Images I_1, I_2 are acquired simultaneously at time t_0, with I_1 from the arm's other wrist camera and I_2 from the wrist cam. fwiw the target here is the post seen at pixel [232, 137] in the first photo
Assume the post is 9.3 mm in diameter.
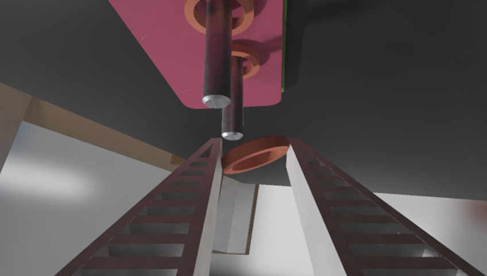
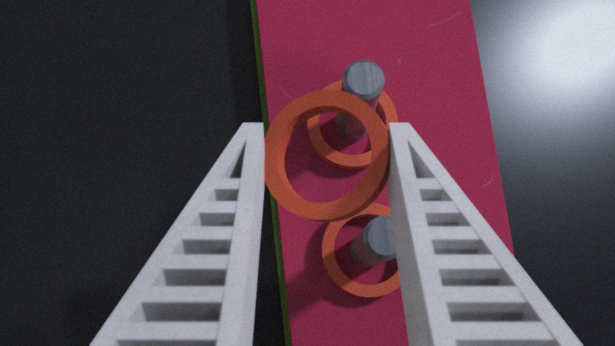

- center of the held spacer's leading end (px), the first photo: x=252, y=149
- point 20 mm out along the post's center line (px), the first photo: x=231, y=183
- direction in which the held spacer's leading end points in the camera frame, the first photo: [-0.32, -0.90, 0.29]
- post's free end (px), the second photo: x=364, y=78
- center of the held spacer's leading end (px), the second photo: x=329, y=158
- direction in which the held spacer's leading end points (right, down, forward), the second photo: [0.32, 0.19, 0.93]
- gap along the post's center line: 11 mm
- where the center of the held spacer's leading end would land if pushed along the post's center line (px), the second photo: x=327, y=169
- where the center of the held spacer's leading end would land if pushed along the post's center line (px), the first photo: x=252, y=120

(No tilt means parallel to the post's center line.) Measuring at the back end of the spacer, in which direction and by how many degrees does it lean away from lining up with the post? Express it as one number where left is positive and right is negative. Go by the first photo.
-19°

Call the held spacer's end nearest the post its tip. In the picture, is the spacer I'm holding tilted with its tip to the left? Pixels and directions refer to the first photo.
Yes

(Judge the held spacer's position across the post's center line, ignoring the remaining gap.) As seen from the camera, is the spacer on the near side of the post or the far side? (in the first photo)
near

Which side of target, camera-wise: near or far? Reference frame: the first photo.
Near.

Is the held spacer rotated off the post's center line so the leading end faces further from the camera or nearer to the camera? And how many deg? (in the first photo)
0 degrees

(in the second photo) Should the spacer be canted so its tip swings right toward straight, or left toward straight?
Left

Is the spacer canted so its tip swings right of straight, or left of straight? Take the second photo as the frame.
Right
